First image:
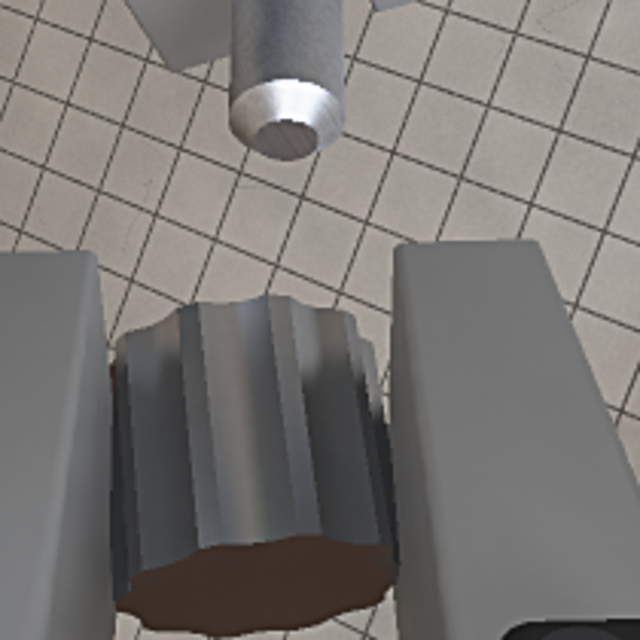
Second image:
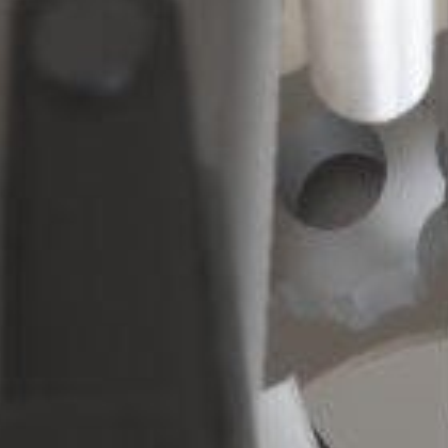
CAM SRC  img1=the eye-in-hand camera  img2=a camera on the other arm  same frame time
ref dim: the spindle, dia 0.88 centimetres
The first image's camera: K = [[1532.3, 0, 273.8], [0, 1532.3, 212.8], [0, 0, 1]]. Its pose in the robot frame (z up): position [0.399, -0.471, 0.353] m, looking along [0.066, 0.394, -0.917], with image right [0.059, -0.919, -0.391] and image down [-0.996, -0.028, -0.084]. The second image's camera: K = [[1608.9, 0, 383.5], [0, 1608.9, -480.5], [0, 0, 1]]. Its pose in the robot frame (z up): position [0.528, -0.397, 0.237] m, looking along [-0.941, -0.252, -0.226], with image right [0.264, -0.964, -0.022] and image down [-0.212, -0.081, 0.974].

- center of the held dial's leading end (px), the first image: (237, 362)
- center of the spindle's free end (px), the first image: (286, 140)
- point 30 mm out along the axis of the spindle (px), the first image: (284, 512)
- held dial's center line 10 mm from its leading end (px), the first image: (253, 502)
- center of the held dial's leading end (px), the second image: (330, 169)
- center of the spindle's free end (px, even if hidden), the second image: (370, 72)
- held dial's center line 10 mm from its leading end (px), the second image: (344, 198)
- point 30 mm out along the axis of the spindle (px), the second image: (377, 223)
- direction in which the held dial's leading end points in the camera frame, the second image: [-0.09, -0.57, -0.82]
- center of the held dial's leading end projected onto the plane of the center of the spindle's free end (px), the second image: (320, 71)
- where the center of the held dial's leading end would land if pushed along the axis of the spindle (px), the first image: (243, 153)
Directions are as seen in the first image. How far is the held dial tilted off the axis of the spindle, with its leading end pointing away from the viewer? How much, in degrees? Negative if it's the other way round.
-5
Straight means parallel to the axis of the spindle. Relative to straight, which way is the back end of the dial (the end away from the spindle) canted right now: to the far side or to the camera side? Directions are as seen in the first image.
Far side
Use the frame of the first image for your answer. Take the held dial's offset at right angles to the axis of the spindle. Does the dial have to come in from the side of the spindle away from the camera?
Yes
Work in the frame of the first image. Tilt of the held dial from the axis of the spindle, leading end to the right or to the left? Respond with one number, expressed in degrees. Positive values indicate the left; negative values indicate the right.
7
